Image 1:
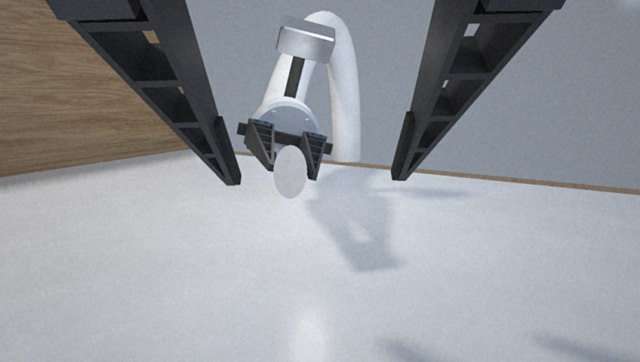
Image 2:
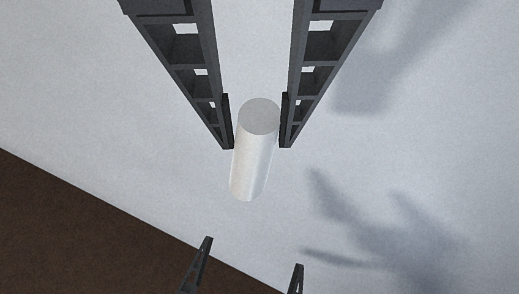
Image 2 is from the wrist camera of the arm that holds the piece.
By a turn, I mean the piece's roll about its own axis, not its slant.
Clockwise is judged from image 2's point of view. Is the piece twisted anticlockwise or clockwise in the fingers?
Clockwise
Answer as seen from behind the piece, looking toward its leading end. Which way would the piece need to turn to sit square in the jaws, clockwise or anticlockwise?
Anticlockwise
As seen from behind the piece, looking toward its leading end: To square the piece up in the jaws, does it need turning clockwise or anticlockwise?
Anticlockwise
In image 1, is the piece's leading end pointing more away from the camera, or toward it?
Toward
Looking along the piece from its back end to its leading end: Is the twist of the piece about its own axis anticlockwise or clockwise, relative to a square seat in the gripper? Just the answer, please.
Clockwise
